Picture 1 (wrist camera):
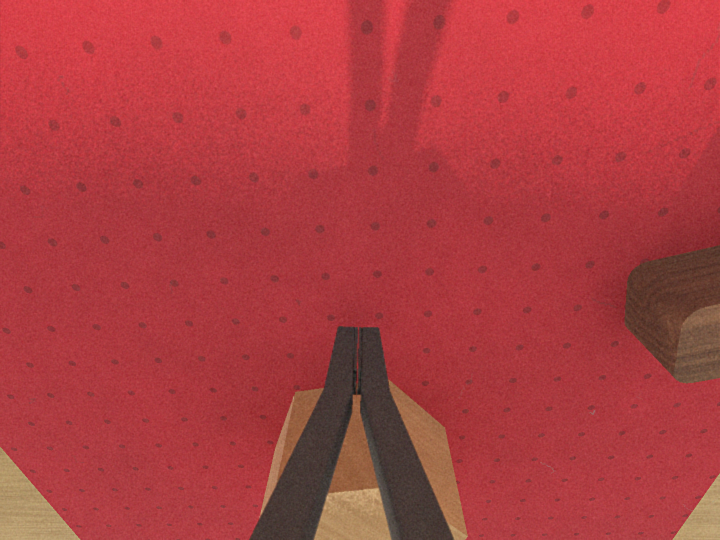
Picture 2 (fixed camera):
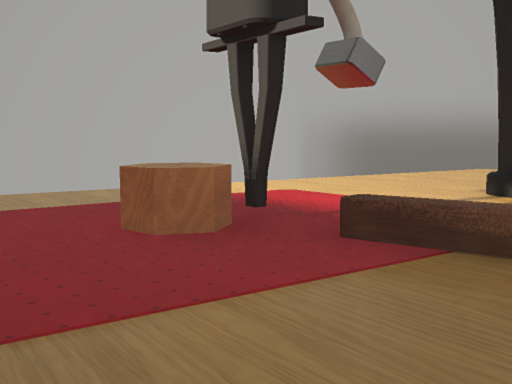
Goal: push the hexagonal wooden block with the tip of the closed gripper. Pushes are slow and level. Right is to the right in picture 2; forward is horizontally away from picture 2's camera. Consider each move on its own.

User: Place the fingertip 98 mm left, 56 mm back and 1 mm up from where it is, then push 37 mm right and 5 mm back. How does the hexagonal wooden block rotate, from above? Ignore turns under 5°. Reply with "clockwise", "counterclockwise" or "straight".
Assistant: counterclockwise

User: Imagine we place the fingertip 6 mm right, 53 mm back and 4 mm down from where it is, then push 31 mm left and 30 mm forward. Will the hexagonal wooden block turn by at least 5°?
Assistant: Yes

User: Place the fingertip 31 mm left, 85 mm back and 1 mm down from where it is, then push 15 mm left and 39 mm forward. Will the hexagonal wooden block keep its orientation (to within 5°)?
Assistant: Yes

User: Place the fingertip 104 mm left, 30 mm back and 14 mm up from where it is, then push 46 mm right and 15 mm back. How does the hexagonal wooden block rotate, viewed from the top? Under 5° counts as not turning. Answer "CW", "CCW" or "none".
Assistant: CCW

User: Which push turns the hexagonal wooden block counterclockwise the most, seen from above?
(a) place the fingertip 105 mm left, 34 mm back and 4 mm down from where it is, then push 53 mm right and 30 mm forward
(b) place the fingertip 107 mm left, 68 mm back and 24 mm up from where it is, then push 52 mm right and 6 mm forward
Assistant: (b)

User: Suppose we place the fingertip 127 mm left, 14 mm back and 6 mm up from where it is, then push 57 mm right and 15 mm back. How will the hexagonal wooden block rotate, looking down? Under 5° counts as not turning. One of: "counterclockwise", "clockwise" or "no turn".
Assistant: no turn
